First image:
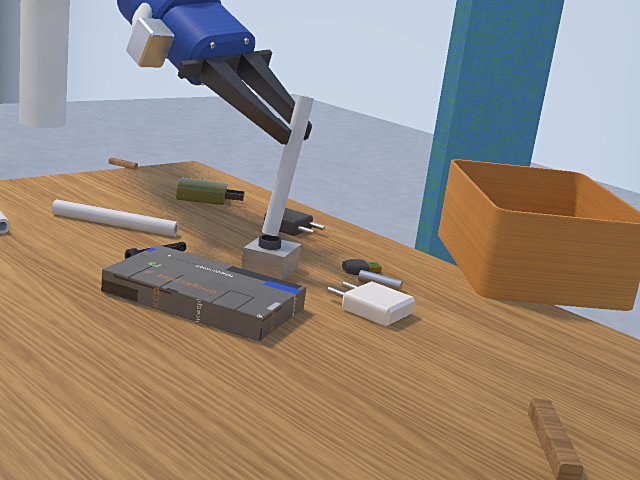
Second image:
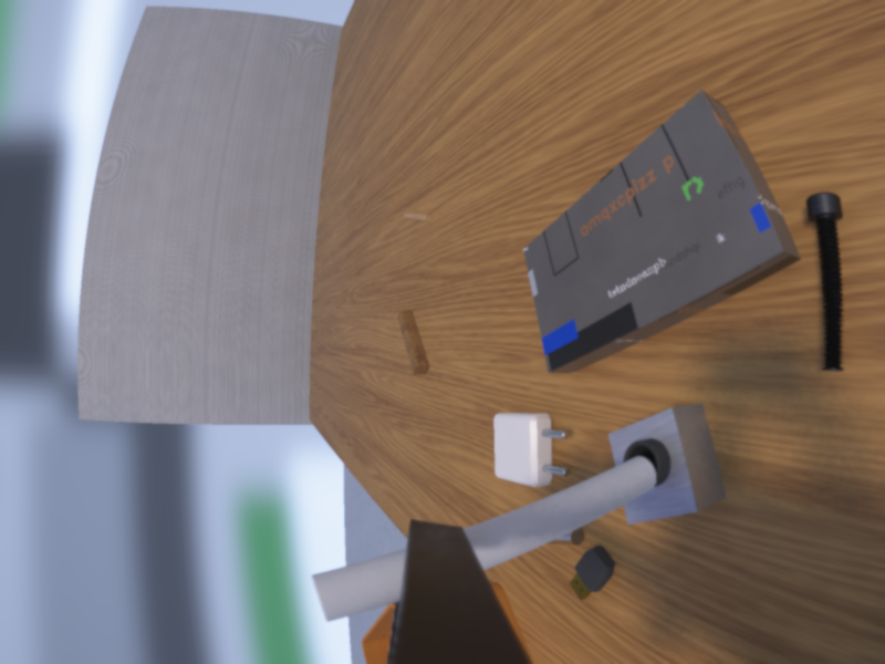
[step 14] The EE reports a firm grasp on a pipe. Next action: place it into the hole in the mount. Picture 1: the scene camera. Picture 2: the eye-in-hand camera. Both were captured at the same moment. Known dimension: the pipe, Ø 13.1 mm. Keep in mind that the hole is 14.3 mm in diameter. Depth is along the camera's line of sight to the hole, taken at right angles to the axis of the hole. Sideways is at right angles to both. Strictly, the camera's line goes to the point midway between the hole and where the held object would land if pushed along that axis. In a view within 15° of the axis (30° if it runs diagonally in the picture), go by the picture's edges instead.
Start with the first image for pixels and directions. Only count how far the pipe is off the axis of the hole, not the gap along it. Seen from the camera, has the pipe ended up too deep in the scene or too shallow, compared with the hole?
Too deep

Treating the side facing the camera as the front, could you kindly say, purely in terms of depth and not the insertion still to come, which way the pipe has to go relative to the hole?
Toward the front

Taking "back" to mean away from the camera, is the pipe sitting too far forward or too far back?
too far back

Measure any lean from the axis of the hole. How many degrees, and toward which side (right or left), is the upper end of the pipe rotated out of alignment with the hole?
8° to the right

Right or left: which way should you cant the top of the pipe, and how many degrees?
Left, 8 degrees

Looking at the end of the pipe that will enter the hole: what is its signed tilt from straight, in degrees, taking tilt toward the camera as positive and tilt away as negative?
7°

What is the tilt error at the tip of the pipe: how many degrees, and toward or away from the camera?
7° toward the camera

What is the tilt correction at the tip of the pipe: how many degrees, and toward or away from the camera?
7° away from the camera

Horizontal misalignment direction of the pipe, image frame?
left
